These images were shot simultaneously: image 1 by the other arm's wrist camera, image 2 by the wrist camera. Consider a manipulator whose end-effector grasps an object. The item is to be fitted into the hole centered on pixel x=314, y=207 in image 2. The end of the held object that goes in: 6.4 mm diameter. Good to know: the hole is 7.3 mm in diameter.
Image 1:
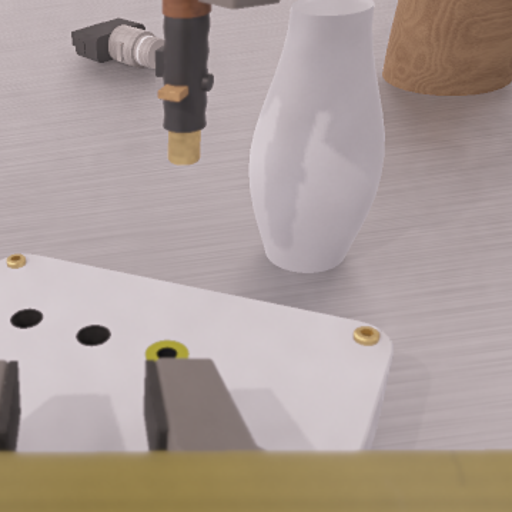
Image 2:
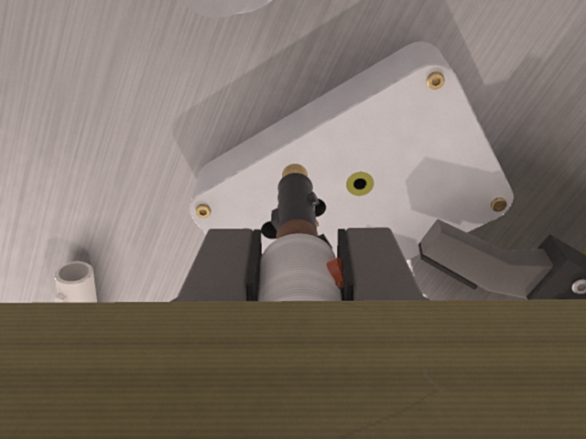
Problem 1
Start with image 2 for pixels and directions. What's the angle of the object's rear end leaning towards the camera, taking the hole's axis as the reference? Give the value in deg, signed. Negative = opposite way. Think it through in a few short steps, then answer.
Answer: If it were straight, the object would be seen about 29° from end-on
It's seen about 28° from end-on
Its rear end leans 29 - 28 = 1° closer to the camera, so its tip points farther from the camera
Answer: 1

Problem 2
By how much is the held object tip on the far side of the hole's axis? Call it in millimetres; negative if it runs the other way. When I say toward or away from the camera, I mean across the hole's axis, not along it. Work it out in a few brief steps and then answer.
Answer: Image 2: tip at (294, 174), hole at (314, 207)
Image 1: tip at (183, 158), hole at (93, 335)
Let g be the gap along the axis, d the offset away from image 2's camera, and s the offset to the right in image 2
s ≈ -5.3 mm
In image 2 it looks -8.6 mm out along the axis: 0.54 g + 0.84 d + 0.02 s = -8.6
In image 1 it looks 33.2 mm out along the axis: 0.79 g - 0.29 d - 0.54 s = 33.2
Solving: g = 28.1 mm, d = -28.2 mm
Answer: -28.2

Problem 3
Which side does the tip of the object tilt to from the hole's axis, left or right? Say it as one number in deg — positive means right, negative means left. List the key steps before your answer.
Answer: Tip at (294, 174)
30 mm back along its center line: (297, 243)
If it were straight, that would be at (295, 245)
The difference has a component of 2.6 px right
At about 4.84 px/mm, that's 2.6 / 4.84 = 0.5 mm
Its rear end leans asin(0.5 / 30) = 1° that way, so its tip points left
Answer: -1
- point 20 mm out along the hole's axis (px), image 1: (84, 251)
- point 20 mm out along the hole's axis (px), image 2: (317, 244)
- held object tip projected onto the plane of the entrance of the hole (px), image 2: (294, 127)
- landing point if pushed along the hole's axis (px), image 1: (185, 275)

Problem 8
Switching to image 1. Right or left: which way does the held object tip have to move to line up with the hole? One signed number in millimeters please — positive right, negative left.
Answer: -20.4
